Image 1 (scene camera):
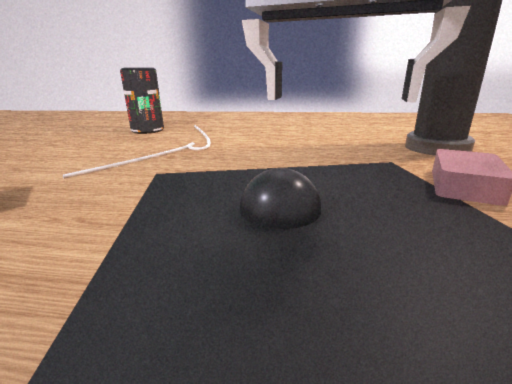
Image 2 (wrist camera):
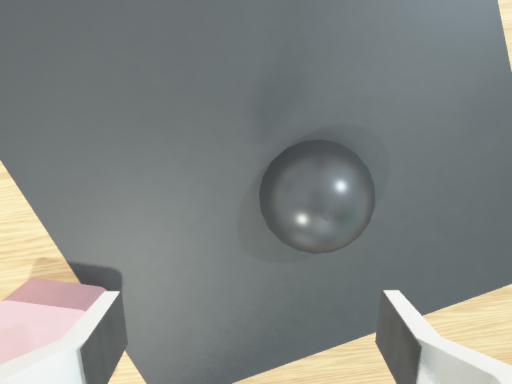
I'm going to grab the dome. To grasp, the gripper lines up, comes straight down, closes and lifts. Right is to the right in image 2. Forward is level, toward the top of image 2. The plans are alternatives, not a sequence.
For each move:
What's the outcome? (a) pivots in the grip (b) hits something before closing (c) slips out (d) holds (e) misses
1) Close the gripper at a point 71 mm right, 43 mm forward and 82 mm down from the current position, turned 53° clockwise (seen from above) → c
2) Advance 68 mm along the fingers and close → b
